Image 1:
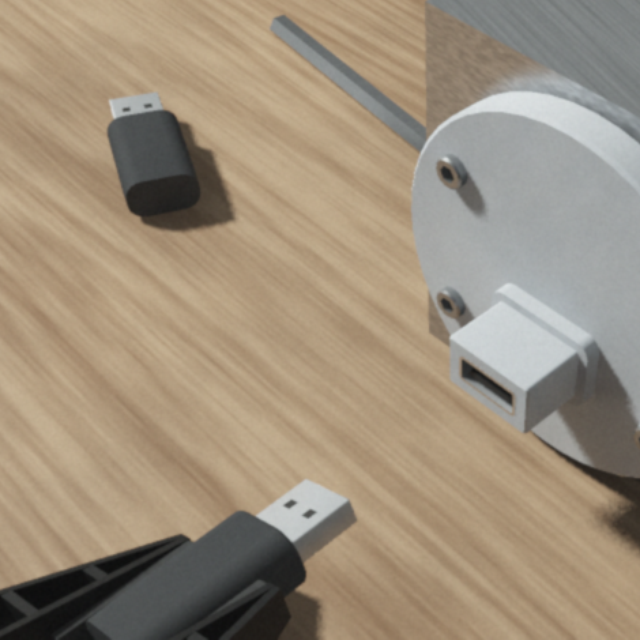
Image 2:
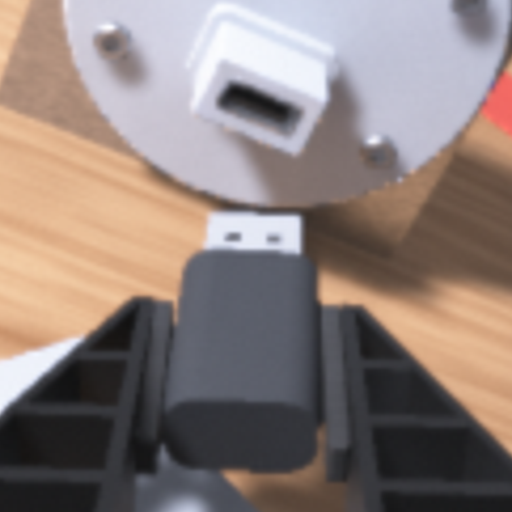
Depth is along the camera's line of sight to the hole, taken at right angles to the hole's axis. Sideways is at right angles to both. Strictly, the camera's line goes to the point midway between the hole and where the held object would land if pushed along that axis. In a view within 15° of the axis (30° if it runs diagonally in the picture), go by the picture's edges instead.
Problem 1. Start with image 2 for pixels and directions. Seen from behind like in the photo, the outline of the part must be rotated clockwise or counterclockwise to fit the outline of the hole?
clockwise
